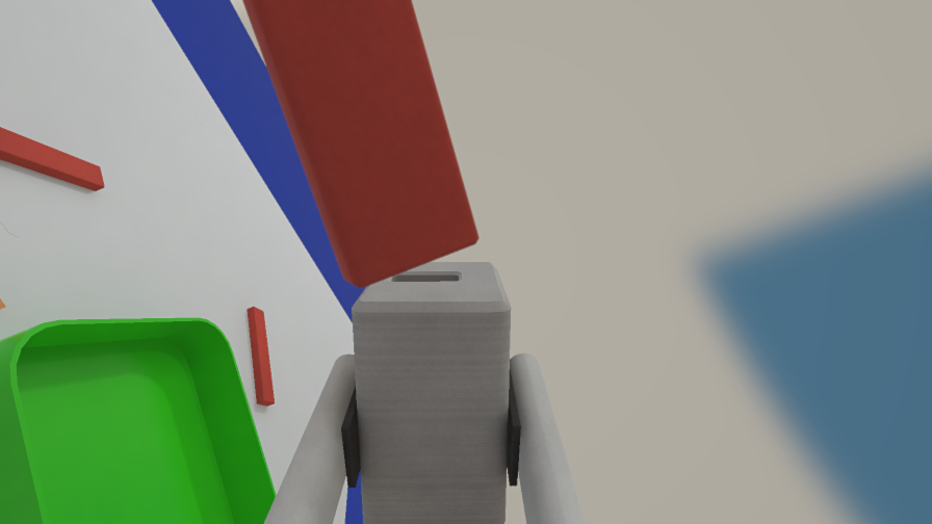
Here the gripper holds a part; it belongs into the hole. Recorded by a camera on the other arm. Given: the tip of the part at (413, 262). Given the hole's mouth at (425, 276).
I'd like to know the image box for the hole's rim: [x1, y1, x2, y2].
[388, 271, 458, 280]
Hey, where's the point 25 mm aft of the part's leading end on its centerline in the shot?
(350, 68)
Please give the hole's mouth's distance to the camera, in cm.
12.7 cm
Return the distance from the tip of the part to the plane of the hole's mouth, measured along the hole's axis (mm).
18.5 mm
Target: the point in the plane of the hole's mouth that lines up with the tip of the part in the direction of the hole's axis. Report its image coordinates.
(416, 389)
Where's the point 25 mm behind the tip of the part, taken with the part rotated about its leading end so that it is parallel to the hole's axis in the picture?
(408, 59)
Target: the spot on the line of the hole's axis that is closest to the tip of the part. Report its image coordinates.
(423, 210)
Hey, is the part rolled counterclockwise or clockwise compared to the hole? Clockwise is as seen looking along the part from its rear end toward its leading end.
counterclockwise
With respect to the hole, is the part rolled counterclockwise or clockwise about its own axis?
counterclockwise
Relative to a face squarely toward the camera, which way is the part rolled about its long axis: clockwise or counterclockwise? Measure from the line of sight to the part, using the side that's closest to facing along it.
counterclockwise
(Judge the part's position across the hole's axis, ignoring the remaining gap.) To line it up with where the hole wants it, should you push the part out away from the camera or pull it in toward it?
Push out
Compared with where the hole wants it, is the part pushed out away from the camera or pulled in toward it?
Pulled in
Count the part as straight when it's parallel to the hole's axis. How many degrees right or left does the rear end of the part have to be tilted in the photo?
16° right.
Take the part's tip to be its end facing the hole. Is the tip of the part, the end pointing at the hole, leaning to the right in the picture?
Yes
